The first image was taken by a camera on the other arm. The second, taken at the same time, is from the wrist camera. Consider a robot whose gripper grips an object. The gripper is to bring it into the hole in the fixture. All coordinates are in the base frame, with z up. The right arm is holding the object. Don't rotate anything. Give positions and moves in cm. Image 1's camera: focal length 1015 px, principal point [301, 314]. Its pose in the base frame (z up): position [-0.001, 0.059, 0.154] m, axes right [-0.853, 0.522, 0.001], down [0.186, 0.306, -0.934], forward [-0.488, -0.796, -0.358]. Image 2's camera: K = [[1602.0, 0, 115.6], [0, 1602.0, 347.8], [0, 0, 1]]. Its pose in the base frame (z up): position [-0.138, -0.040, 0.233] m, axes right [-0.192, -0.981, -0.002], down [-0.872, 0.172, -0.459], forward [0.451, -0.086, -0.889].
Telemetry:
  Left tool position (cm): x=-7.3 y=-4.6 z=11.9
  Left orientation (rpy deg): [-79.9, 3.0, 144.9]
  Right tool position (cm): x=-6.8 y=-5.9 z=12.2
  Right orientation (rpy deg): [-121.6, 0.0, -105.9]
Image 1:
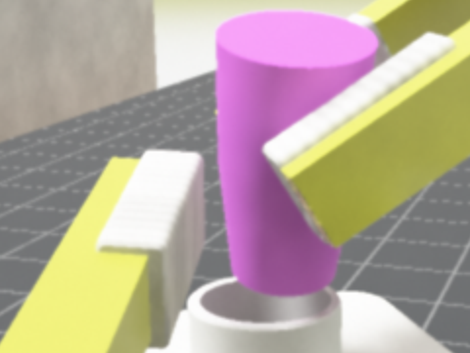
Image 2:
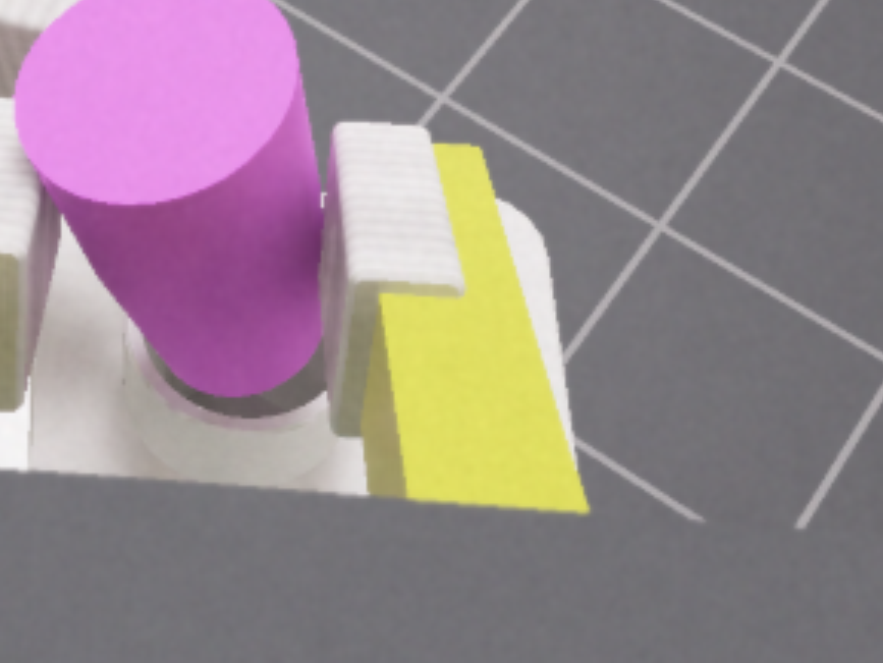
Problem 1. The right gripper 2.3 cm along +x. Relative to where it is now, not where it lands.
x=2.3 y=0.0 z=0.0

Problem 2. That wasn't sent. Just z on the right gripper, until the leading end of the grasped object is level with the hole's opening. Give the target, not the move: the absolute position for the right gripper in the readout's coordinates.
x=-6.8 y=-5.9 z=11.7
